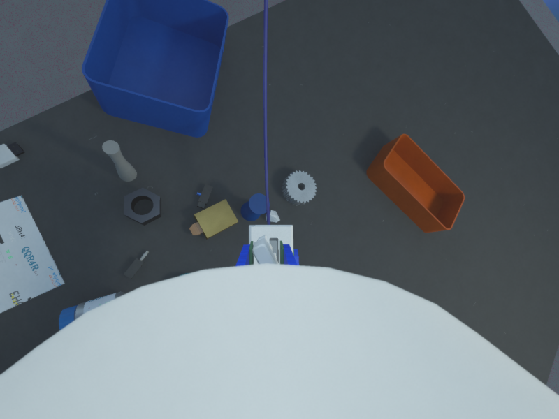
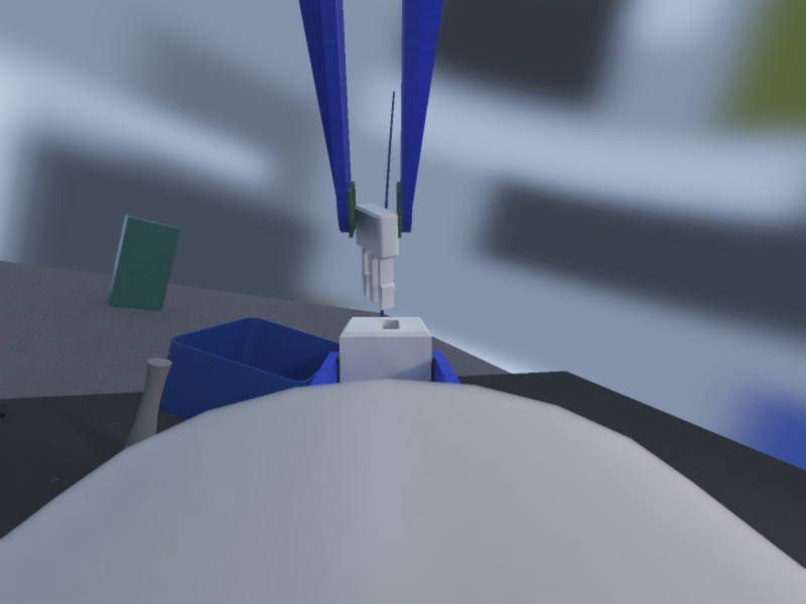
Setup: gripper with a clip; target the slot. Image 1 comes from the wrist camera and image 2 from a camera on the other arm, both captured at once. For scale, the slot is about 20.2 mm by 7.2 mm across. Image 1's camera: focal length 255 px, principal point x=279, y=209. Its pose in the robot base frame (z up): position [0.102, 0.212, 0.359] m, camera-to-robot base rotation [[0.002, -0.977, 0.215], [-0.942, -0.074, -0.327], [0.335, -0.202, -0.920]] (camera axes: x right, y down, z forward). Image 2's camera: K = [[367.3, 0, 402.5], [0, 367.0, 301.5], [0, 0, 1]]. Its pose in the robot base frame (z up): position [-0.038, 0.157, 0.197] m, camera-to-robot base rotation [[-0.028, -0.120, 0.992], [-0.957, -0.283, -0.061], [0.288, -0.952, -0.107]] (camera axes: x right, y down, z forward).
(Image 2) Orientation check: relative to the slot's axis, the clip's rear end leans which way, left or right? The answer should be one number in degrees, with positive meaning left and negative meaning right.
1.2
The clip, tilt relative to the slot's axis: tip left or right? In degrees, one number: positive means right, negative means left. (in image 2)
1.2
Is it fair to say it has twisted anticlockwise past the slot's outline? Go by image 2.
Yes
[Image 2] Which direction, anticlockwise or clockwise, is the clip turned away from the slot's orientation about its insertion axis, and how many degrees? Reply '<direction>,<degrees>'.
anticlockwise,26.8
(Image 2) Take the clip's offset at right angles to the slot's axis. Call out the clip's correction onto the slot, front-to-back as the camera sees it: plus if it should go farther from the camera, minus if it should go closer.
-2.8 mm
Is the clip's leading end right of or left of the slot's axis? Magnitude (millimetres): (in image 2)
left, 5.2 mm
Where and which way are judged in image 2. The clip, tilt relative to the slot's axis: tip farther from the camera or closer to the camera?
farther
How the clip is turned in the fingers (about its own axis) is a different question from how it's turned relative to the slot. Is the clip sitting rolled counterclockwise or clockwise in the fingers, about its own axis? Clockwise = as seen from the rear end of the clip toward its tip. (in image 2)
counterclockwise
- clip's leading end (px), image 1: x=267, y=246
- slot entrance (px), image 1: x=273, y=250
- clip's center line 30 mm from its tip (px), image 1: x=266, y=259
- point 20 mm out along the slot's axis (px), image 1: x=274, y=249
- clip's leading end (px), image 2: x=378, y=300
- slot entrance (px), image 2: x=390, y=324
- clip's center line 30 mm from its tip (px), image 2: x=375, y=230
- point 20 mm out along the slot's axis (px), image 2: x=390, y=276
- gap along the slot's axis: 9.6 mm
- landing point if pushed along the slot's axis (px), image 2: x=378, y=323
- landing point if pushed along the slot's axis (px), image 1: x=267, y=247
